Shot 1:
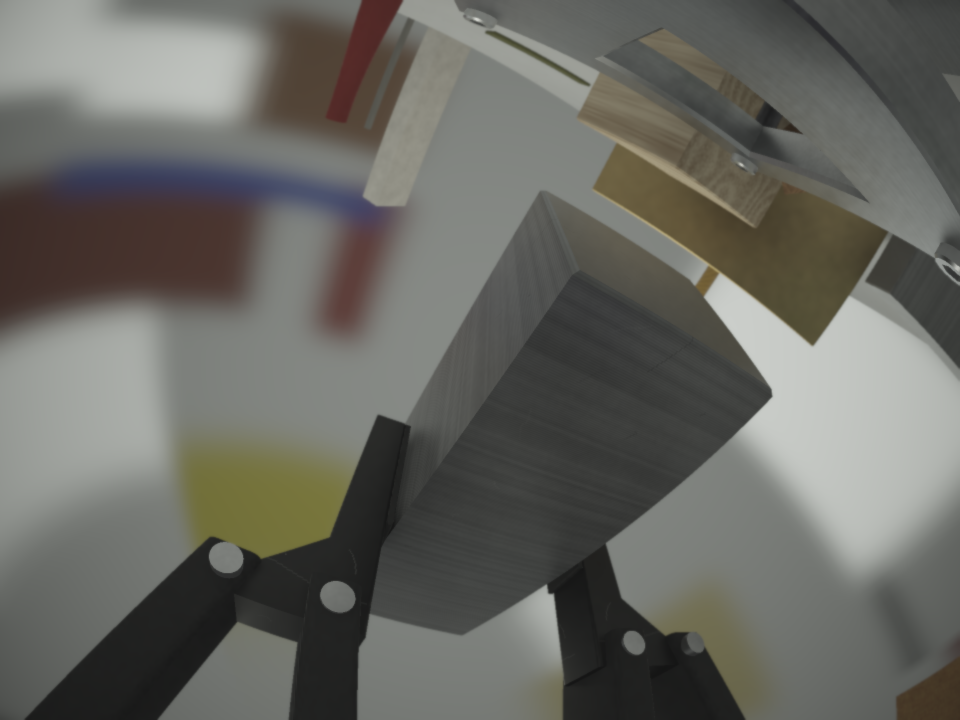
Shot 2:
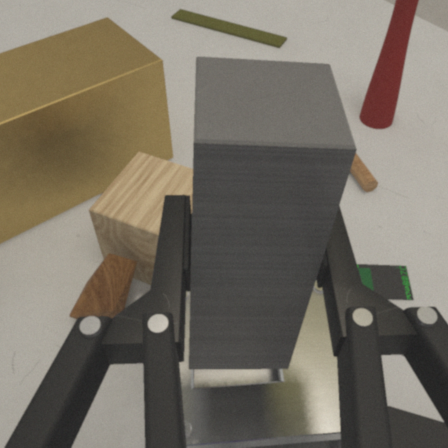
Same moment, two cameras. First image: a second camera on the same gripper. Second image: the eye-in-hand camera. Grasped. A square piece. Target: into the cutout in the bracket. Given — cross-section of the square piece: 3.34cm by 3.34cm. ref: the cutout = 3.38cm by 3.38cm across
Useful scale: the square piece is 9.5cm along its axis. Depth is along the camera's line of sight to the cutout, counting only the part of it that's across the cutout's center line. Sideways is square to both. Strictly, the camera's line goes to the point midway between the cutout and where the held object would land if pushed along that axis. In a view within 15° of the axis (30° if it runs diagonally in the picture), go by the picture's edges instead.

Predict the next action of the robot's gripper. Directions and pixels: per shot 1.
Swing the square piece's rear end 4° right, pivoting on its tip. Roll it 2° counterclockwise, as seen from its rear end. Move the square piece 0.0033 m left and 0.0070 m to the far side. Then push it straight in.
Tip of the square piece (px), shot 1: (653,275)
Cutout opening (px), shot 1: (721,111)
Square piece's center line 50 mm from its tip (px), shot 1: (487,480)
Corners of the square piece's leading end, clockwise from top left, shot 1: (545,190), (689,279), (771,388), (579,269)
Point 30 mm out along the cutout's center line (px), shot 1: (628,273)
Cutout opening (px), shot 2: (234,343)
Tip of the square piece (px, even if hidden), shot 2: (236,326)
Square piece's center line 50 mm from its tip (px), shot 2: (250,233)
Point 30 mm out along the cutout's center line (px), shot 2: (235,303)
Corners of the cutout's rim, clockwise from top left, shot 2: (191,309), (270,304), (281,379), (193,386)
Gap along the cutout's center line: 0.0268 m
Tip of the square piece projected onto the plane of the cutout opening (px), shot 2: (236,361)
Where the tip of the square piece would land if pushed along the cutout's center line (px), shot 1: (746,114)
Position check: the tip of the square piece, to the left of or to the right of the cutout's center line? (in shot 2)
Right
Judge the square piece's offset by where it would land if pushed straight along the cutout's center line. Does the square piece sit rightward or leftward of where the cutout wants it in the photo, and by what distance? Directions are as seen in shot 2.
Rightward, 0.7 mm
